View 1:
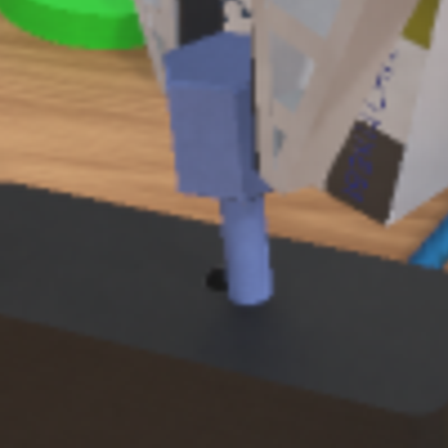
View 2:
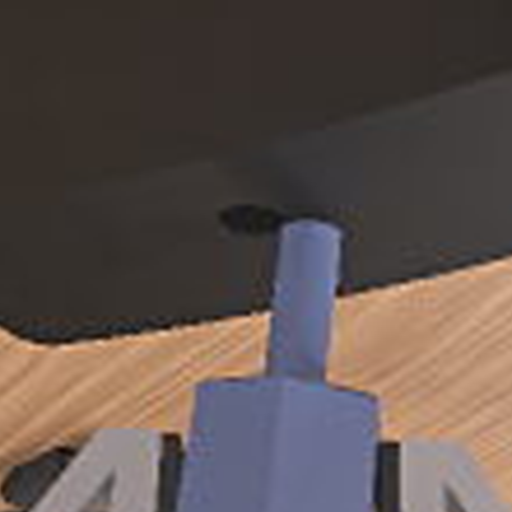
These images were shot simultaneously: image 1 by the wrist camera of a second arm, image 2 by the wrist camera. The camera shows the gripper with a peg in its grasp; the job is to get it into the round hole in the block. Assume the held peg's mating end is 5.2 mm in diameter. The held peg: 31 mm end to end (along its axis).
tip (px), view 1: (250, 296)
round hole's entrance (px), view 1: (229, 277)
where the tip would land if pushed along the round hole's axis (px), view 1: (250, 298)
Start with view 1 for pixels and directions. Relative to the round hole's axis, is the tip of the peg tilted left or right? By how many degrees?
2 deg right
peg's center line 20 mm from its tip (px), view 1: (236, 147)
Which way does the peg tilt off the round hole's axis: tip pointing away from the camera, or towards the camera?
towards
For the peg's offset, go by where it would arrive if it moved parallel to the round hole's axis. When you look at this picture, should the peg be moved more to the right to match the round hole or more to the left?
left
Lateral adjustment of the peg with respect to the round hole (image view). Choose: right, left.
Left
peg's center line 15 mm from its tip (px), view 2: (293, 383)
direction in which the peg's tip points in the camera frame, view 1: [0.16, 0.85, 0.50]
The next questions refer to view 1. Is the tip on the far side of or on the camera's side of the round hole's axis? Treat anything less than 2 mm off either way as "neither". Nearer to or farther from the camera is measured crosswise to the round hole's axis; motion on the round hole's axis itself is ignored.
camera's side
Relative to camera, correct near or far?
Far
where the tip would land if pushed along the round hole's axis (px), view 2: (312, 227)
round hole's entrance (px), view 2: (251, 222)
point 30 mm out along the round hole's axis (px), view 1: (216, 56)
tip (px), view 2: (312, 229)
